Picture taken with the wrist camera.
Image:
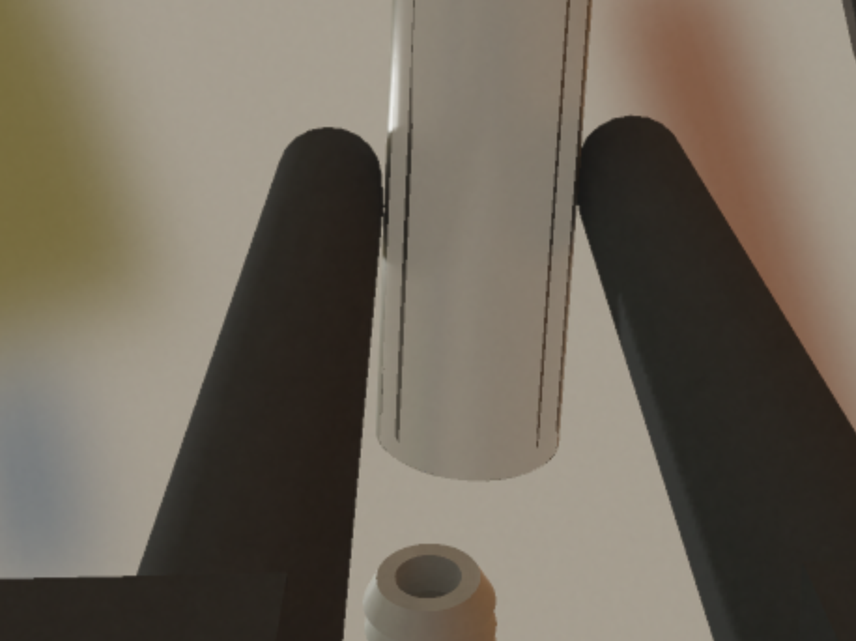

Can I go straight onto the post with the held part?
Not yet. Swing the held part's back end 5° left and 4° closer to the camera, pivoting on its leading end. Shift the held part 5.0 mm left. Then slide it straight on.
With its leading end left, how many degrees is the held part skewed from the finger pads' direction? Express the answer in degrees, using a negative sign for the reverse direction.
5
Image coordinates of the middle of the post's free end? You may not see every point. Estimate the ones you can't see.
(428, 576)
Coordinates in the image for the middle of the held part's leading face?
(466, 435)
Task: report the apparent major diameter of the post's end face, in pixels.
104 px
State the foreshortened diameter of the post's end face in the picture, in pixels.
67 px
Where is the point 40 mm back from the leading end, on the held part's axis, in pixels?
(486, 80)
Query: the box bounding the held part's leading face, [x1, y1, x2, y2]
[375, 393, 558, 482]
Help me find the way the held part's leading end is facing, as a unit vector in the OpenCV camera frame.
[-0.04, 0.97, 0.23]
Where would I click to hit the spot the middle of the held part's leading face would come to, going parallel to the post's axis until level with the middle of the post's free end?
(471, 575)
